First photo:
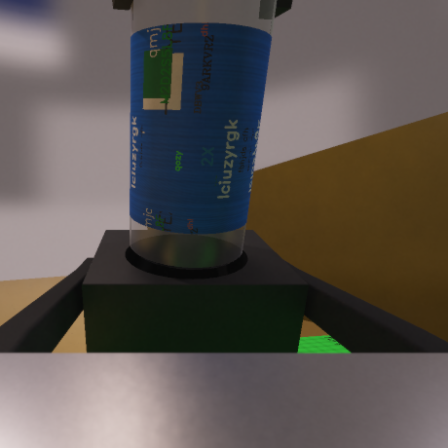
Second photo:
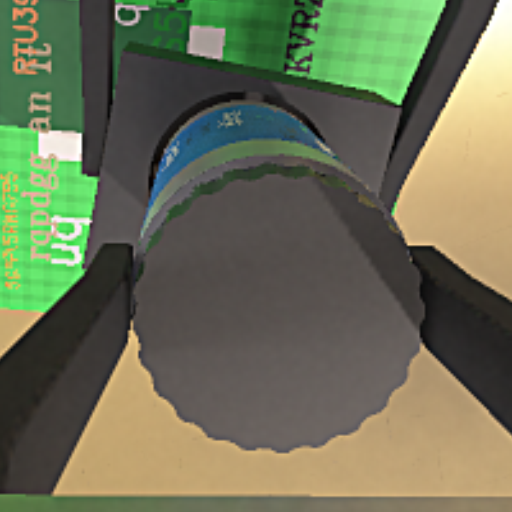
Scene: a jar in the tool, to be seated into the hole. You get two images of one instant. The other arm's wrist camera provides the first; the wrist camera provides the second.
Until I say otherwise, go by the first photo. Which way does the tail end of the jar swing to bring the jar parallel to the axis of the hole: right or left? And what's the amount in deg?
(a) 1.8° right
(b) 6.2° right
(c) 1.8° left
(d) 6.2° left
c
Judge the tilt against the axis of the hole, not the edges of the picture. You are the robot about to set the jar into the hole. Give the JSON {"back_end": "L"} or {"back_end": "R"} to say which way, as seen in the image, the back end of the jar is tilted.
{"back_end": "R"}
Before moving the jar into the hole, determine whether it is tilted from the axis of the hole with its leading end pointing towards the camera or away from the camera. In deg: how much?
away, 2.0°
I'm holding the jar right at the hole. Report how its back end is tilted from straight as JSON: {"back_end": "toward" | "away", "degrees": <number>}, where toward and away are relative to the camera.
{"back_end": "toward", "degrees": 2.0}
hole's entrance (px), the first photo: (185, 252)
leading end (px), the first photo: (184, 246)
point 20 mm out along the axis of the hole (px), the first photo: (186, 216)
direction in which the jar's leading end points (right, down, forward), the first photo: [-0.03, 0.94, 0.34]
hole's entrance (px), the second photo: (241, 184)
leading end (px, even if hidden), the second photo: (243, 186)
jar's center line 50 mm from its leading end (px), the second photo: (252, 219)
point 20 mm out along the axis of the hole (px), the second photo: (245, 198)
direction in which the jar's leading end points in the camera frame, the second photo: [0.01, -0.18, 0.98]
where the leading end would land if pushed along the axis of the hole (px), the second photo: (242, 183)
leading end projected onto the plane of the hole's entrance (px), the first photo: (184, 252)
